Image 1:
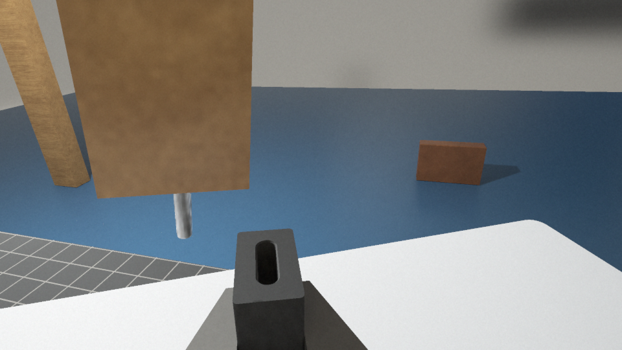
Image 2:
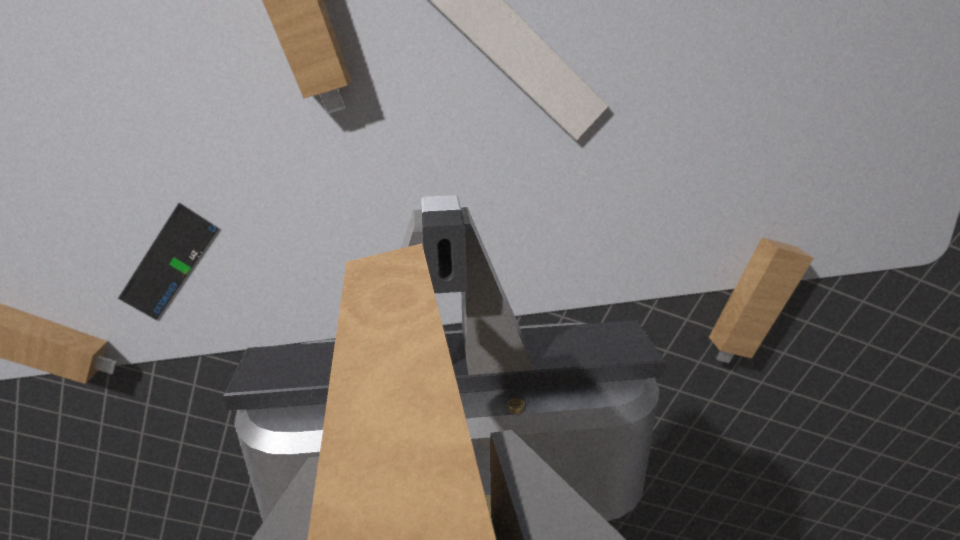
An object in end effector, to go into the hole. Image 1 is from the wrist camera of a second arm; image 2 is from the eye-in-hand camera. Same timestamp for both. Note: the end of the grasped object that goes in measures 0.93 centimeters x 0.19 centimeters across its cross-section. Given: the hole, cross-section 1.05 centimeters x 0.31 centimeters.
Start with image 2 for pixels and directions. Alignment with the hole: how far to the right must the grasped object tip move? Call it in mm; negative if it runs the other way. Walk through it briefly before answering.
Tip at (395, 278), hole at (445, 260)
Gap along the axis ≈ 8.1 mm
Pushed straight in, it lands at (397, 263)
Its miss has a component of 48.6 px to the left
Scale that way ≈ 4.32 px/mm
Offset = 48.6 / 4.32 = 11.2 mm
Final answer: 11.2

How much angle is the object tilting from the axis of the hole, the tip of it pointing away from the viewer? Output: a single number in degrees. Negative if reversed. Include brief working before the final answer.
If it were straight, the object would be seen about 26° from end-on
It's seen about 25° from end-on
Its rear end leans 26 - 25 = 1° toward the viewer, so its tip points away from the viewer
Final answer: 1

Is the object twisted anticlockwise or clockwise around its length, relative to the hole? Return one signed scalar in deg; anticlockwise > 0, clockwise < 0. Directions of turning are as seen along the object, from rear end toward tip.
9

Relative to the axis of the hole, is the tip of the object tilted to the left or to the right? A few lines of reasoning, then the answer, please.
Tip at (395, 278)
50 mm back along its center line: (410, 437)
If it were straight, that would be at (382, 440)
The difference has a component of 28.1 px to the right
At about 7.51 px/mm, that's 28.1 / 7.51 = 3.7 mm
Its rear end leans asin(3.7 / 50) = 4° that way, so its tip points to the left
Final answer: Left

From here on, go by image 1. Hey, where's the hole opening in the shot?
(266, 260)

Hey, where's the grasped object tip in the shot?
(185, 221)

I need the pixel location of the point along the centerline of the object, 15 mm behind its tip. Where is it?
(176, 118)

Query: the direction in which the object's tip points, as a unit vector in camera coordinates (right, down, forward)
[-0.07, 0.91, 0.41]

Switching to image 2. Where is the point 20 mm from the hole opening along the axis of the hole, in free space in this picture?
(450, 300)

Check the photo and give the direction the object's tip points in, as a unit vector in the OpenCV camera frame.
[-0.16, -0.42, 0.89]

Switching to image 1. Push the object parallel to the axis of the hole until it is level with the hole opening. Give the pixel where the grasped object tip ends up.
(192, 266)

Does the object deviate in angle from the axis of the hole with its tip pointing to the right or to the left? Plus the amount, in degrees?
4° left

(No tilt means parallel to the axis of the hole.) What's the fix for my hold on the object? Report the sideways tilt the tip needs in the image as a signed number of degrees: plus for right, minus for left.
4°
